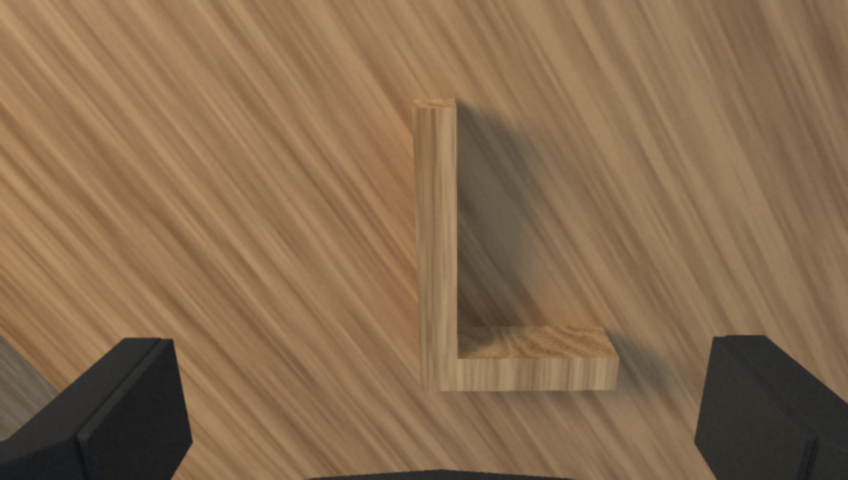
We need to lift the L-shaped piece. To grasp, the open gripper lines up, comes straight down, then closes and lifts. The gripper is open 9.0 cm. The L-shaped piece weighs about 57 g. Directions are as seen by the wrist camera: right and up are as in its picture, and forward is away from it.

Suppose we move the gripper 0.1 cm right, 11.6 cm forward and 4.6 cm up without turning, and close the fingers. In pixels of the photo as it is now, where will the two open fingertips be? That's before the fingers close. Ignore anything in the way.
[315, 188] and [554, 186]

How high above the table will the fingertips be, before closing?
3.9 cm

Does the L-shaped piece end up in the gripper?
No.

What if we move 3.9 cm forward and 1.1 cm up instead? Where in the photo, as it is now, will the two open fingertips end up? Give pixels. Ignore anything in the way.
[252, 304] and [622, 302]

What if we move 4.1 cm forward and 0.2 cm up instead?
[253, 338] and [620, 337]
